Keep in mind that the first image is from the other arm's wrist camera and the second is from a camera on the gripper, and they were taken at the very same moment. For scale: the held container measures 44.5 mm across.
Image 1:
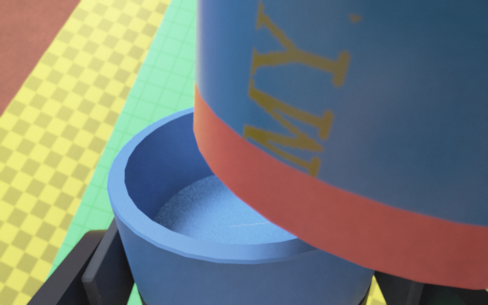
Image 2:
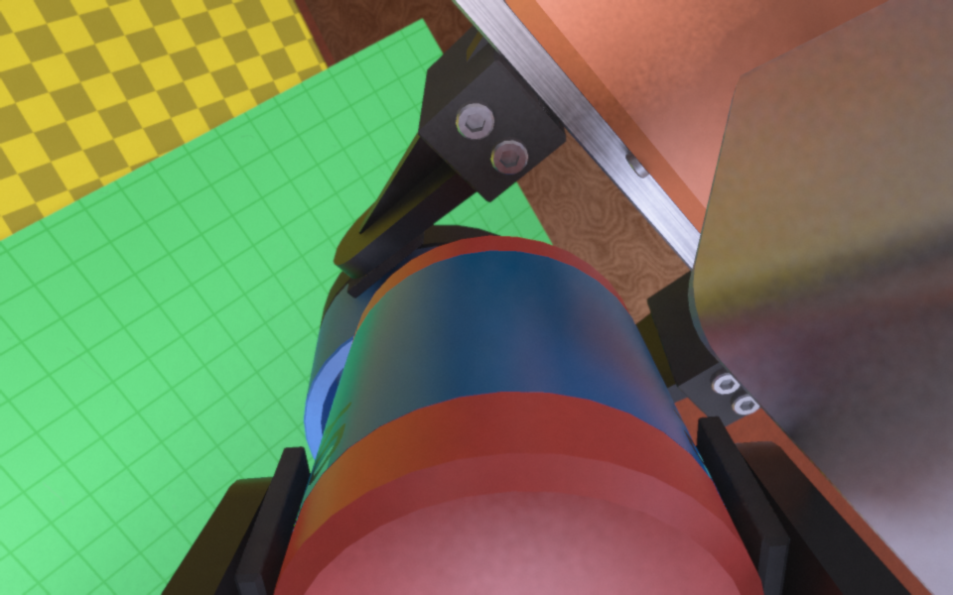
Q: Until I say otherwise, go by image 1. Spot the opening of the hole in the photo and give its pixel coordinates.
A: (249, 153)

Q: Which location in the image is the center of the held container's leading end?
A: (370, 142)

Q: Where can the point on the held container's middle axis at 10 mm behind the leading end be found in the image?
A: (398, 66)

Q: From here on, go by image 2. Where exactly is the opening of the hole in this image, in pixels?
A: (450, 426)

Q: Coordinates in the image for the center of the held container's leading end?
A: (495, 364)

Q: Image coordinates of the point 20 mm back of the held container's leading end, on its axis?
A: (501, 442)

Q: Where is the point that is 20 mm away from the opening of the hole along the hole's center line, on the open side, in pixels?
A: (456, 506)

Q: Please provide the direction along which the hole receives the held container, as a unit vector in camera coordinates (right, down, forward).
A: [-0.08, -0.53, 0.84]

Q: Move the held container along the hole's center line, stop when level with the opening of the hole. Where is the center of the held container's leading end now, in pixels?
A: (485, 310)

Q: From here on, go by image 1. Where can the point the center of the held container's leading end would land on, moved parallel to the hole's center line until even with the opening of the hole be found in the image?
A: (354, 232)

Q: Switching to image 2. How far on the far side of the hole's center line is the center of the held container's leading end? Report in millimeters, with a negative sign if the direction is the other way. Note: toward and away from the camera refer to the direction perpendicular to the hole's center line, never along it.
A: -26.5

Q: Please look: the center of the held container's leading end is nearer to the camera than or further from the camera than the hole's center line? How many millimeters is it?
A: Nearer, 26.5 mm

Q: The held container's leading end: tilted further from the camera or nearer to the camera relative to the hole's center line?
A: Further

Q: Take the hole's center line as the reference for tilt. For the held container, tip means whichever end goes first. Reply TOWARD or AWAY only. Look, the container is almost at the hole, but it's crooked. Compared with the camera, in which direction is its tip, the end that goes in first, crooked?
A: AWAY

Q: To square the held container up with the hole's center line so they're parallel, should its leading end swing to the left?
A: Yes

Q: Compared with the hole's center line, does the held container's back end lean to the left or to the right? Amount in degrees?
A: Left, 3 deg

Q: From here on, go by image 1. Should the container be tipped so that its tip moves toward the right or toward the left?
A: Its tip should move toward the right.
